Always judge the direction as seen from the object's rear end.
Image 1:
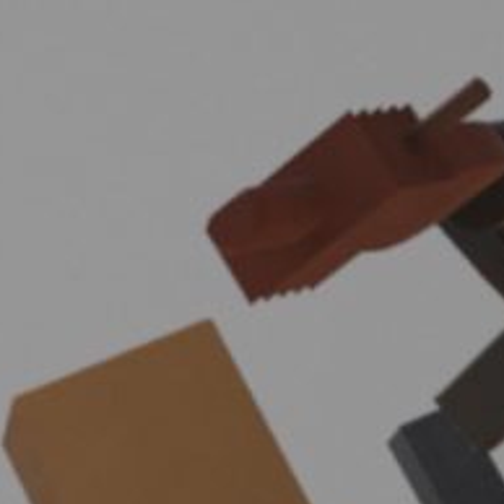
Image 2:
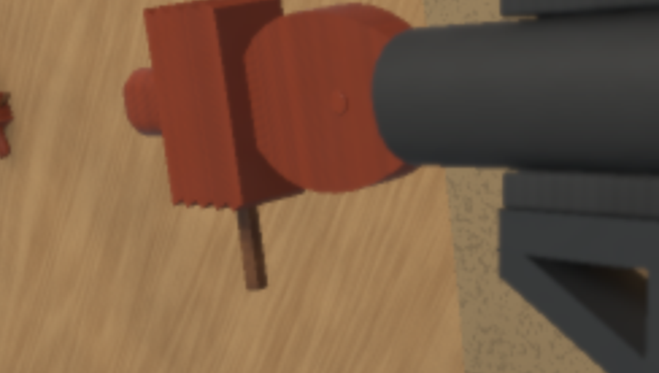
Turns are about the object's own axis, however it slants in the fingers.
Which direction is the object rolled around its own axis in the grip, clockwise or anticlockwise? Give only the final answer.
Anticlockwise

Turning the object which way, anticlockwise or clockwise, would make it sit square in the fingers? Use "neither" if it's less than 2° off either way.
Clockwise
